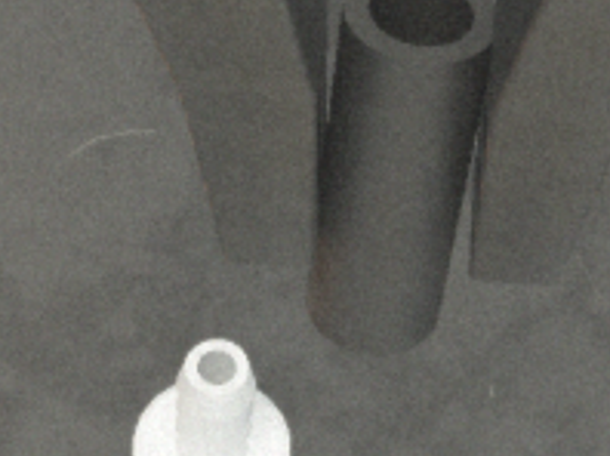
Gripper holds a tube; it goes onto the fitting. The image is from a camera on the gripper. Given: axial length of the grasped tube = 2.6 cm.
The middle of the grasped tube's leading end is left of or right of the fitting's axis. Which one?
Right
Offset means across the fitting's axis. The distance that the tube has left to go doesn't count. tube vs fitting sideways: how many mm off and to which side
10.1 mm, right
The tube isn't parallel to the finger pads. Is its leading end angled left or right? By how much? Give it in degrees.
Left, 4°
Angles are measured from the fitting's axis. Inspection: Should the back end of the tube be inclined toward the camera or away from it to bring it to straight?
The back end should be inclined 11° toward the camera.
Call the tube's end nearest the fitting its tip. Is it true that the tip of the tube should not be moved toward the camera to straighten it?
Yes
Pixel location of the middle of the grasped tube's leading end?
(372, 306)
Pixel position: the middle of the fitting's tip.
(217, 367)
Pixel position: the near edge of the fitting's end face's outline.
(213, 395)
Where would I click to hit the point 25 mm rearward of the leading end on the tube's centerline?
(418, 26)
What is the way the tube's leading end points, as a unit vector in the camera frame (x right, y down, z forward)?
[-0.14, 0.65, 0.75]
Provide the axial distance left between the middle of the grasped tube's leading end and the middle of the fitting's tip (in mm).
10.3 mm
